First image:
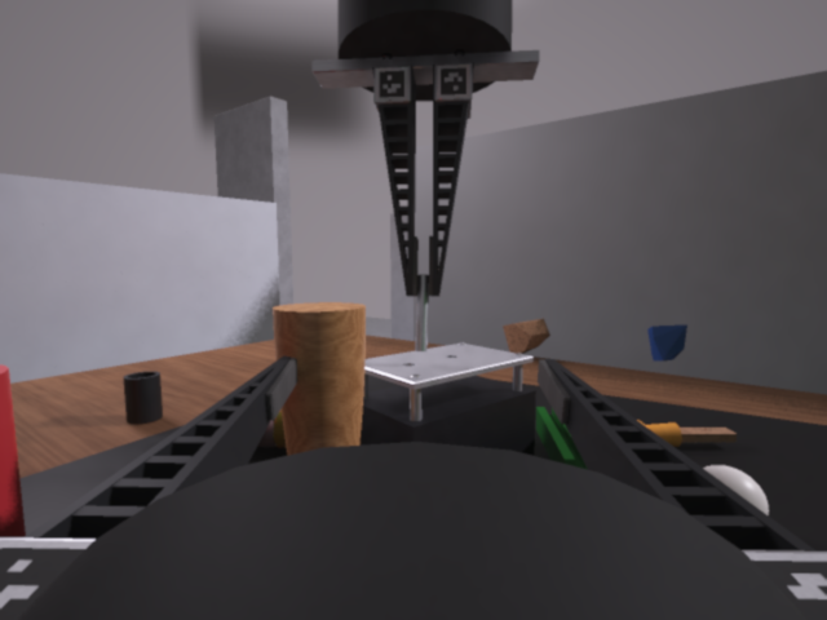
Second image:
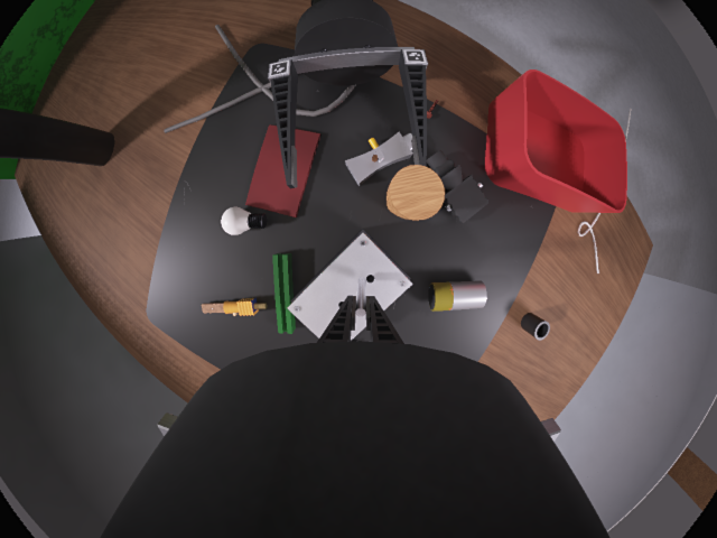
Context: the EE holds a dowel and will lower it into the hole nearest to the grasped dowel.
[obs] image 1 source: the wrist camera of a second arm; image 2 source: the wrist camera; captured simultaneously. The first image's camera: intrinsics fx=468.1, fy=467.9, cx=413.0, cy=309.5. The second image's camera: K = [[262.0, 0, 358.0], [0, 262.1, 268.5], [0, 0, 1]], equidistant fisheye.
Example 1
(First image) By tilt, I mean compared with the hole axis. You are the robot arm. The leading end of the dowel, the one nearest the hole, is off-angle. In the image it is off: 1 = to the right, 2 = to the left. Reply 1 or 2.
2
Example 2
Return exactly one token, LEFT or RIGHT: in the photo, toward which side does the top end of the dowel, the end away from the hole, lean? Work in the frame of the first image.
RIGHT
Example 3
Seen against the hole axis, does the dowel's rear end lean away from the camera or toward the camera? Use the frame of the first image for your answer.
away
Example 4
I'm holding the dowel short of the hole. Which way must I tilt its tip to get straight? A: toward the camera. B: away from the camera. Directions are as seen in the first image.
B
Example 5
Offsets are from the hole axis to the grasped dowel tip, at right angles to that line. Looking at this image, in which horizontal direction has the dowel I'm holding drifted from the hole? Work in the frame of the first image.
To the right.
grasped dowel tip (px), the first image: [421, 351]
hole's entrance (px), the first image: [408, 364]
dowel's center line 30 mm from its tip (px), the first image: [423, 290]
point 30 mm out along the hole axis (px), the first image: [408, 302]
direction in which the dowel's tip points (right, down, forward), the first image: [-0.04, 0.98, -0.17]
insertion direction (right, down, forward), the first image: [0.01, 0.99, 0.11]
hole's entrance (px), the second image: [370, 278]
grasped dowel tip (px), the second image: [362, 280]
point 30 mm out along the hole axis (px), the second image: [372, 289]
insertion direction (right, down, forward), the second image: [0.01, -0.17, 0.99]
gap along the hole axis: 6 mm
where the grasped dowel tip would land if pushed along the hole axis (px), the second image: [362, 278]
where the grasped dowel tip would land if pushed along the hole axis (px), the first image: [421, 364]
